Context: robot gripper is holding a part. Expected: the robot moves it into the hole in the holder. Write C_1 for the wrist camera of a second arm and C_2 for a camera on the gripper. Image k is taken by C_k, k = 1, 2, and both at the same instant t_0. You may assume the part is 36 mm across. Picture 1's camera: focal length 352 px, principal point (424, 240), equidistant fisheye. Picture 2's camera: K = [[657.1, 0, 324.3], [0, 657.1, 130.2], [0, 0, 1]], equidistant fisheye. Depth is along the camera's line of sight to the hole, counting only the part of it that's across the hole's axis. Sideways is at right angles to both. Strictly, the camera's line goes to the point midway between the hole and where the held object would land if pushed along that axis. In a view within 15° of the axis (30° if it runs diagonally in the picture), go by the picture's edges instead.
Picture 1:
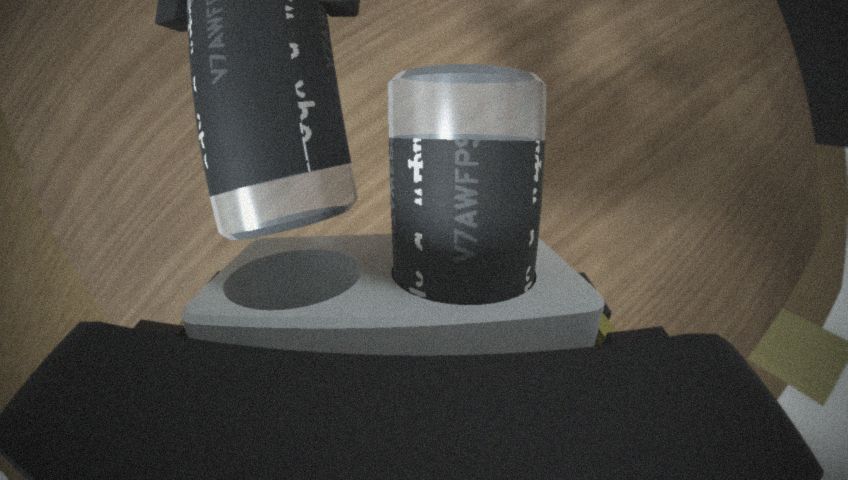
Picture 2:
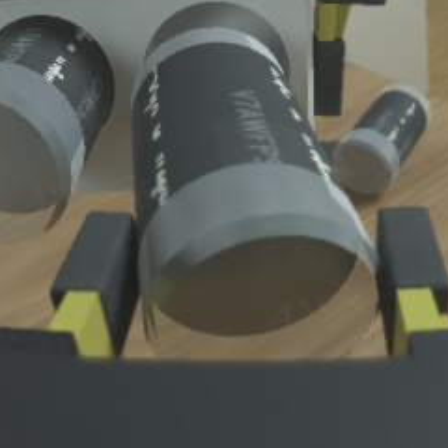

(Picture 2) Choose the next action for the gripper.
Tilt the part's back end 10° left and 4° to the near side, pivoting on its leading end. Move the part 1.1 mm right and 0.9 mm to the near side. Then push it straight in.
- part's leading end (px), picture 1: (289, 221)
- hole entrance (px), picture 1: (291, 274)
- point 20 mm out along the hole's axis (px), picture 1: (281, 199)
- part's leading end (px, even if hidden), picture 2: (208, 97)
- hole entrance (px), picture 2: (216, 73)
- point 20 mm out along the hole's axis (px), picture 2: (212, 104)
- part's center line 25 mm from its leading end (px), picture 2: (223, 153)
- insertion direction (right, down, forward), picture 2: [-0.12, -0.42, 0.90]
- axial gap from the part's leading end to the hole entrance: 14.2 mm
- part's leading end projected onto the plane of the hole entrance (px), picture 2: (211, 76)
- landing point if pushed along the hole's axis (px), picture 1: (297, 273)

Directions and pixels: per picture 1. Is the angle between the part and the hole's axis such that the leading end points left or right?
right

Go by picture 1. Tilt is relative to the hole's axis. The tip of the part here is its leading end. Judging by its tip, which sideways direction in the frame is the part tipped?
Right
